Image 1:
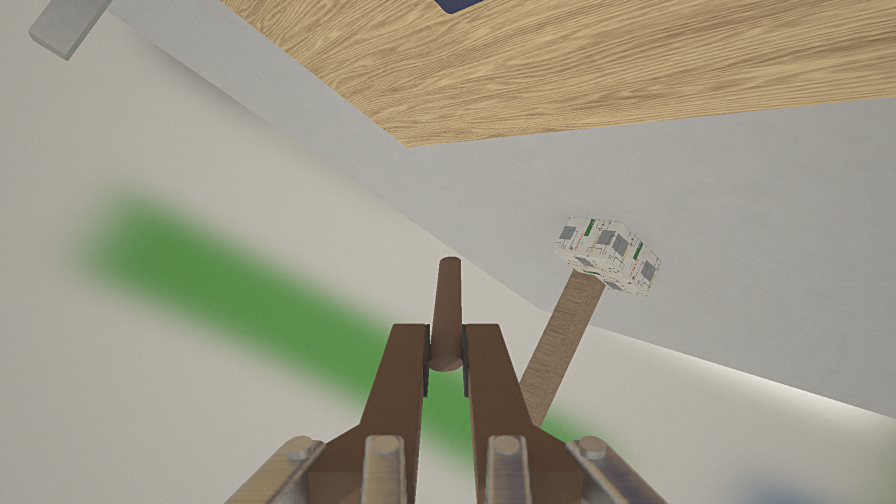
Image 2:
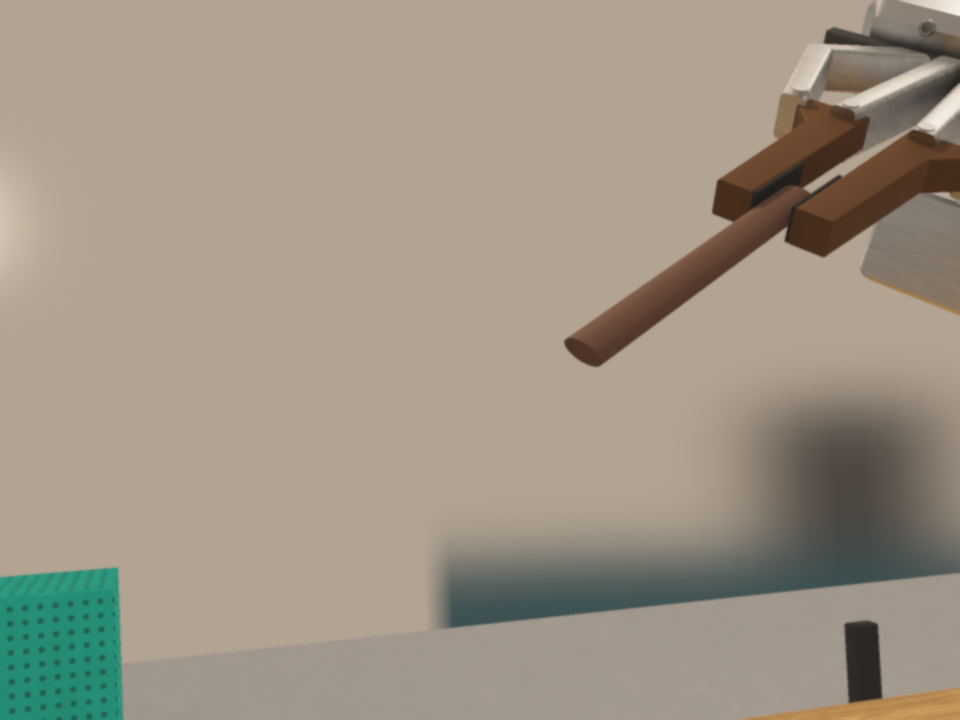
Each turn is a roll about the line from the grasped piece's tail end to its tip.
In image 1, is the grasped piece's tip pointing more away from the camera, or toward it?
away
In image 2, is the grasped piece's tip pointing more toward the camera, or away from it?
toward
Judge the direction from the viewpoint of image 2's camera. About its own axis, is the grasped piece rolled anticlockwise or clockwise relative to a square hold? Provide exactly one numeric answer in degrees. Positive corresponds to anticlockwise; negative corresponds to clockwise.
-5
